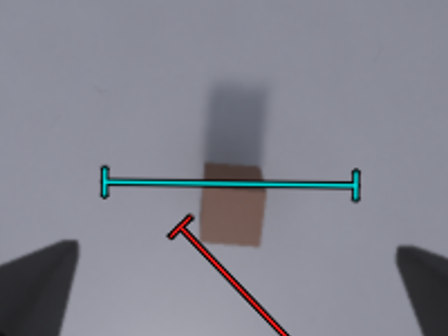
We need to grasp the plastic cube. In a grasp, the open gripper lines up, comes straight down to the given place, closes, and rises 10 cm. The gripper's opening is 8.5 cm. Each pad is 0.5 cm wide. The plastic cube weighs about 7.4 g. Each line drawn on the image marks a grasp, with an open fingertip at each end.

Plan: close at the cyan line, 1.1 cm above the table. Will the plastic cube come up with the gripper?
Yes
